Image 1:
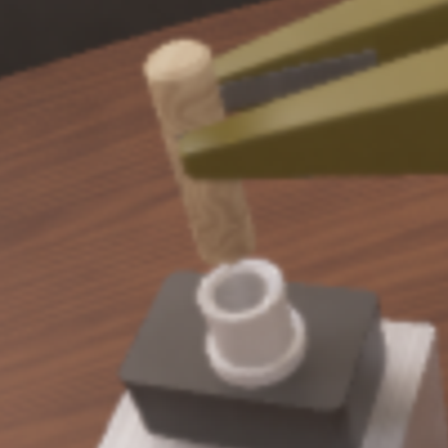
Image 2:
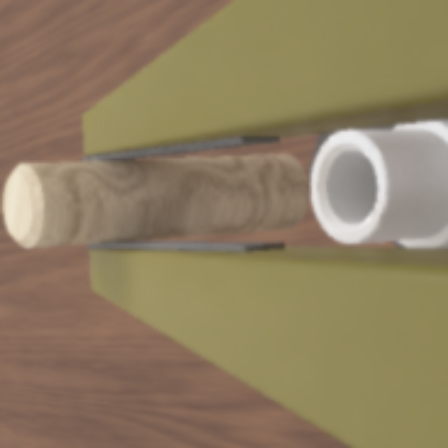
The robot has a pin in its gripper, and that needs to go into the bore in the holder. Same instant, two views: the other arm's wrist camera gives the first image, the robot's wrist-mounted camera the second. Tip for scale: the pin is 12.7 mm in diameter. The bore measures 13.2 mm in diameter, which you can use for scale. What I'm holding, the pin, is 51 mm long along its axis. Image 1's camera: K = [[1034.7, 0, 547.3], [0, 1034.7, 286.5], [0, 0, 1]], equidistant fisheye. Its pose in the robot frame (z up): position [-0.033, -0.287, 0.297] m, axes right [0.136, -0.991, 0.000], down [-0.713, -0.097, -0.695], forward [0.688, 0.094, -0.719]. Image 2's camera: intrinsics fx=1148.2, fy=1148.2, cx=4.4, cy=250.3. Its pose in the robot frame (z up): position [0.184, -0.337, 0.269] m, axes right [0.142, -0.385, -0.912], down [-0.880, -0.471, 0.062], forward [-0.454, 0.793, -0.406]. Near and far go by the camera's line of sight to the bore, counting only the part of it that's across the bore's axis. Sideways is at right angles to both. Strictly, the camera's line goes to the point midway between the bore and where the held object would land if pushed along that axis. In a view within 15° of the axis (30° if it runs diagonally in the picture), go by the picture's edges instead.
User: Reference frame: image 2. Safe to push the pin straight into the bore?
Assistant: Yes. It's lined up and straight, so guide it straight in.
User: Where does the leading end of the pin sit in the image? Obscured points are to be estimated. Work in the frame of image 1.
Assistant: x=229, y=250
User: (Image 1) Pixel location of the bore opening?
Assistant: x=240, y=288
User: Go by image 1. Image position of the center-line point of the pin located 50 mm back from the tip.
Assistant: x=176, y=58
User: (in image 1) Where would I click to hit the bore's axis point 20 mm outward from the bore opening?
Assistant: x=221, y=222
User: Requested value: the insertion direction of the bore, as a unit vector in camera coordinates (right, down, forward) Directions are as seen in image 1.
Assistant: [0.00, 0.69, 0.72]
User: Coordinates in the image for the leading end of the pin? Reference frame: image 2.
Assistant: x=290, y=191
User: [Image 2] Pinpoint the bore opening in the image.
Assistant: x=346, y=187
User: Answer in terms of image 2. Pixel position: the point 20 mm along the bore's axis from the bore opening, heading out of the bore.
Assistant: x=250, y=192
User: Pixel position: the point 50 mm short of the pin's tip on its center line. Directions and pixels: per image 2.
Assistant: x=20, y=206
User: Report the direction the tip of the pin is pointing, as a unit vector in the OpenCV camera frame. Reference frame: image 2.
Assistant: [0.91, -0.07, 0.41]
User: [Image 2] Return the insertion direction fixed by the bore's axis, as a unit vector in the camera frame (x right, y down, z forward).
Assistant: [0.91, -0.06, 0.41]
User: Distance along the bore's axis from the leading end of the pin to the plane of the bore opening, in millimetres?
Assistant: 11.9 mm
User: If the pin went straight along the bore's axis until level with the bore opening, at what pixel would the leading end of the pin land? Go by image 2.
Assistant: x=346, y=188
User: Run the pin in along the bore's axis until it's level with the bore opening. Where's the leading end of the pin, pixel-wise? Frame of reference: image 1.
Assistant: x=240, y=288
